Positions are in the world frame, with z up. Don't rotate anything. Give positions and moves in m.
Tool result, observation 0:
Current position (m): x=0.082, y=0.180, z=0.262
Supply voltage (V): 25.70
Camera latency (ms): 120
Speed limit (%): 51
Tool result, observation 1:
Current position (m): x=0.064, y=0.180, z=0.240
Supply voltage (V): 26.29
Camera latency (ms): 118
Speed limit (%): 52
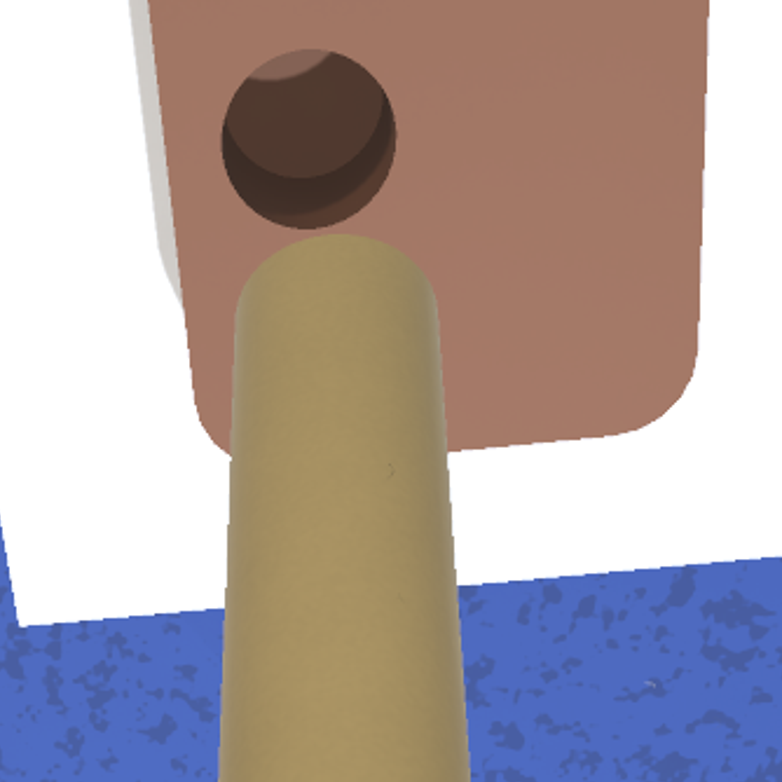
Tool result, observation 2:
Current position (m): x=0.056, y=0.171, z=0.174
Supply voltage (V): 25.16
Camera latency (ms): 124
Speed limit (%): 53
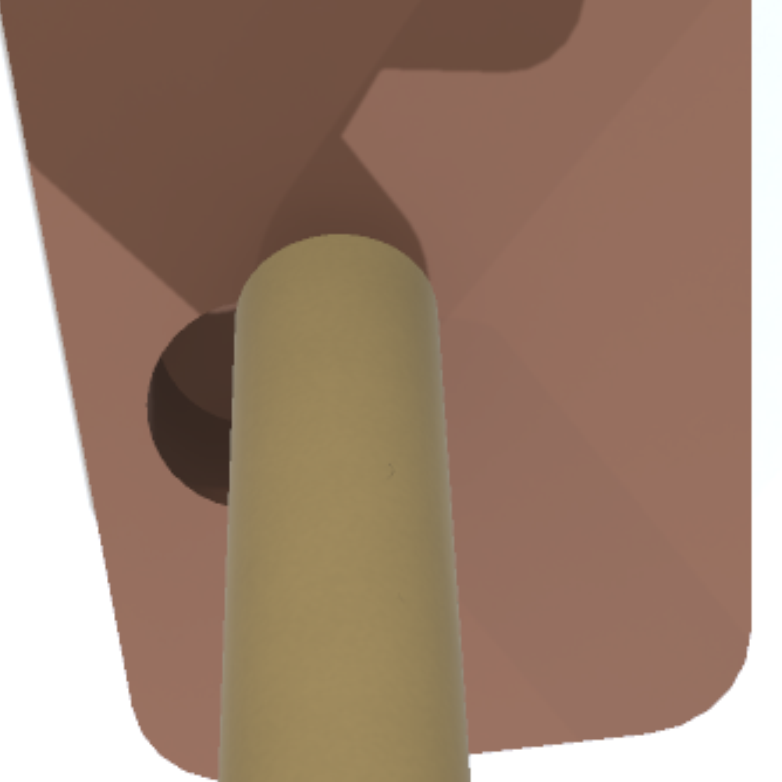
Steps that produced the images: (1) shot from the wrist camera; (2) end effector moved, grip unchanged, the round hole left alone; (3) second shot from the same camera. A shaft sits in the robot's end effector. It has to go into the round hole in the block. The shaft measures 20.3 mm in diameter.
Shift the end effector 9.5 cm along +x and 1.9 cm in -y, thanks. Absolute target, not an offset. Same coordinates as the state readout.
x=0.151, y=0.152, z=0.174
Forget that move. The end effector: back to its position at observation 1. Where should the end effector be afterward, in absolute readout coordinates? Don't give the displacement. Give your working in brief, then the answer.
Now at x=0.056, y=0.171, z=0.174
Move by x=0.008, y=0.009, z=0.066
x: 0.056 + 0.008 = 0.064
y: 0.171 + 0.009 = 0.180
z: 0.174 + 0.066 = 0.240
Answer: x=0.064, y=0.180, z=0.240
